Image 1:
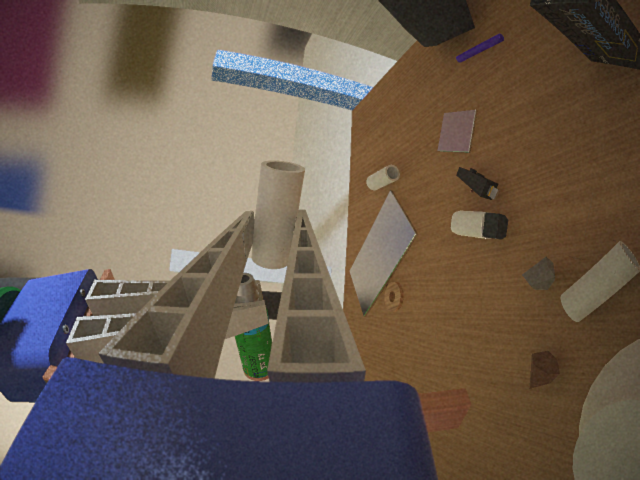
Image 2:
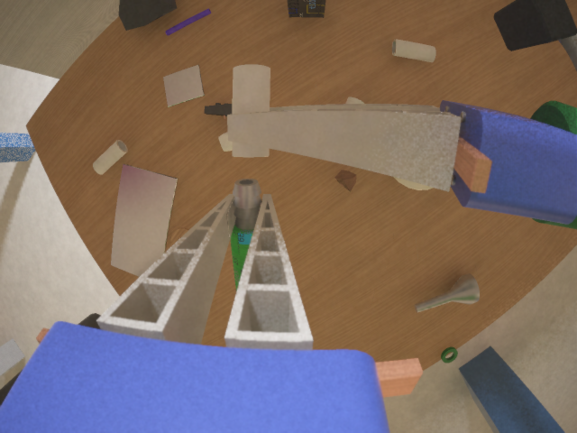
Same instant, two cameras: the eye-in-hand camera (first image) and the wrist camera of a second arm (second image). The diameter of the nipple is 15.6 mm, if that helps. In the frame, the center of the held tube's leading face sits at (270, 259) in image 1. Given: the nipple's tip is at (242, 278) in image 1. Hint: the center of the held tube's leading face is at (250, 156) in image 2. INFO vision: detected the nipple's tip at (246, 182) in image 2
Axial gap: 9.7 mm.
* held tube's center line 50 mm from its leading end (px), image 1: (283, 166)
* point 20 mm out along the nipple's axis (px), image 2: (244, 144)
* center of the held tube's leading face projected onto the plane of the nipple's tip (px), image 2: (251, 172)
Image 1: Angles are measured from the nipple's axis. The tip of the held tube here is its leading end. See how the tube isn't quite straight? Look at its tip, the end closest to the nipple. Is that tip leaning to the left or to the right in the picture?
Left
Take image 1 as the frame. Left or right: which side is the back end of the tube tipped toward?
Right
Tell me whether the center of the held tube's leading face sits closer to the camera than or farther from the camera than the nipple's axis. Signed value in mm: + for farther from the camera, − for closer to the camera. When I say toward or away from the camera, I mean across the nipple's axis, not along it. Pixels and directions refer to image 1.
0.4
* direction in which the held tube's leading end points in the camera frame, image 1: [-0.17, 0.89, 0.43]
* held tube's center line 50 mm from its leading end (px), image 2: (251, 68)
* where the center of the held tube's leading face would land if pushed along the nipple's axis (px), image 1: (272, 274)
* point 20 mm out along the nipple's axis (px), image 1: (237, 246)
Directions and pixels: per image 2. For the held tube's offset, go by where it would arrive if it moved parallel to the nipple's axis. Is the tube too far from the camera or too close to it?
Too far from the camera, by 16.3 mm.
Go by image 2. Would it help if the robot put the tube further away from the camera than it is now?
No
